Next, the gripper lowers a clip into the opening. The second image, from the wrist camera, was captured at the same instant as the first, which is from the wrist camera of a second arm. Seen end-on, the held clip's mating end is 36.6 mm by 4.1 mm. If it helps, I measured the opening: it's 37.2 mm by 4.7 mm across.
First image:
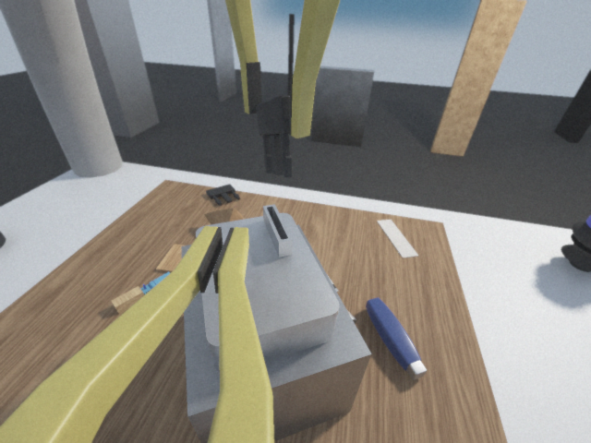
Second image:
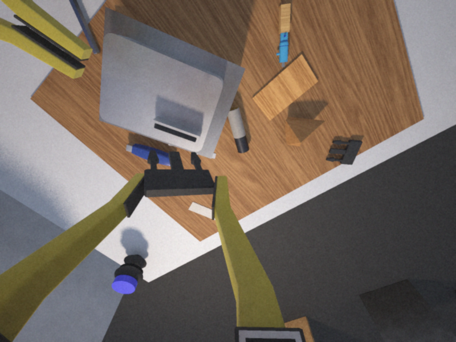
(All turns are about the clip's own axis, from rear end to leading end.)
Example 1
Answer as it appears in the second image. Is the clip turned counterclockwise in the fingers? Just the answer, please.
No
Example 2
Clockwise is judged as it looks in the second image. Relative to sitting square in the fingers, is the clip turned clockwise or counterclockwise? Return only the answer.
Clockwise
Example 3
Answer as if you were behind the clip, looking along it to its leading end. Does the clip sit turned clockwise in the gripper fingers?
Yes
